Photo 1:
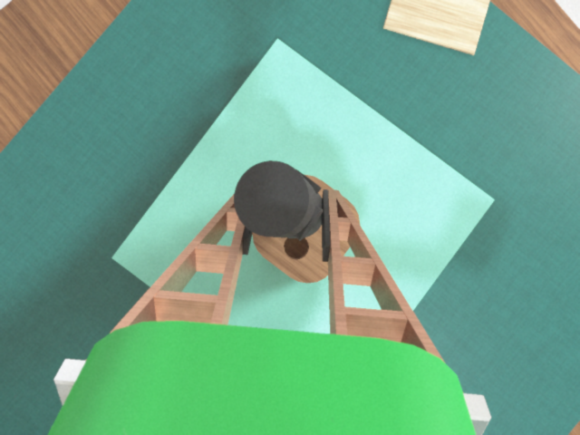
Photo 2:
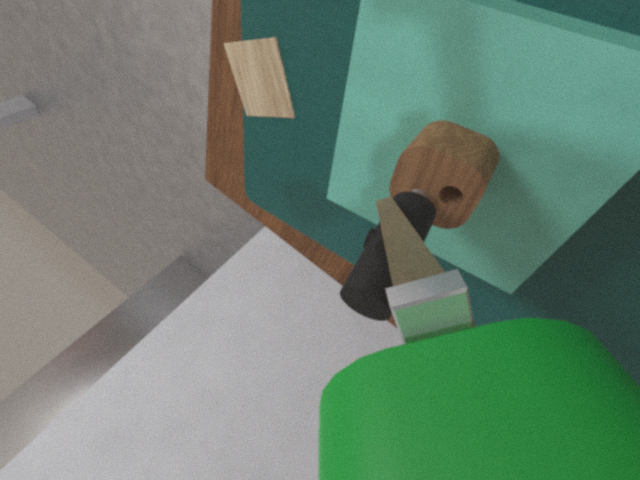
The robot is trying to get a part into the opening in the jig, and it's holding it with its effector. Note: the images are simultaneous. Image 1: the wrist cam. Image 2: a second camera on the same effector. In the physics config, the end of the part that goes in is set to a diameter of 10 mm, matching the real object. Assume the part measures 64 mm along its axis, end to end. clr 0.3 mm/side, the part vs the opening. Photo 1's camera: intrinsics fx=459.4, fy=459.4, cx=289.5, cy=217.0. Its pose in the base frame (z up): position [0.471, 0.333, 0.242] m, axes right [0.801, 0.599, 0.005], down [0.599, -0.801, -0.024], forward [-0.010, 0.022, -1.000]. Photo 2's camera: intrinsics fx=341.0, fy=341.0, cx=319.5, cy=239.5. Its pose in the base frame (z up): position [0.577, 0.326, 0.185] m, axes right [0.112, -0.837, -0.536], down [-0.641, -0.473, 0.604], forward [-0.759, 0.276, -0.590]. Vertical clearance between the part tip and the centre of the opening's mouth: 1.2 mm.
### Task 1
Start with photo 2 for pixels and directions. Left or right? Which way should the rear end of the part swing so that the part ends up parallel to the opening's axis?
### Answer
left
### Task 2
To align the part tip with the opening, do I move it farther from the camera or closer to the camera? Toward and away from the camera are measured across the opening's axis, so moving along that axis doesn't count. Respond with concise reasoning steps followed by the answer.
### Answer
Tip at [419, 196], opening at [451, 196]
Gap along the axis ≈ 1.2 mm
Pushed straight in, it lands at [420, 195]
Its miss has a component of 13.9 px farther from the camera
Scale that way ≈ 1.77 px/mm
Offset = 13.9 / 1.77 = 7.9 mm
So: closer
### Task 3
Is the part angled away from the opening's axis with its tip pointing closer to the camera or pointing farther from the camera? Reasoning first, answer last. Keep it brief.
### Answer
Tip at [419, 196]
50 mm back along its center line: [378, 277]
If it were straight, that would be at [373, 263]
The difference has a component of 10.9 px farther from the camera
At about 1.53 px/mm, that's 10.9 / 1.53 = 7.1 mm
Its rear end leans asin(7.1 / 50) = 8° that way, so its tip points closer to the camera
So: closer
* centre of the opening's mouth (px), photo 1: [296, 246]
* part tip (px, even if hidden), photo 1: [301, 212]
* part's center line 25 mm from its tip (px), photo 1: [292, 208]
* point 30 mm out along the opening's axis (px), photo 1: [297, 250]
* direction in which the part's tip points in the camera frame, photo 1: [0.16, 0.05, 0.99]
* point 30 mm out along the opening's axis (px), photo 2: [428, 235]
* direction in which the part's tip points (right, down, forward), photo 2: [0.48, -0.73, 0.49]
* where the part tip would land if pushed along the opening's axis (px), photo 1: [301, 213]
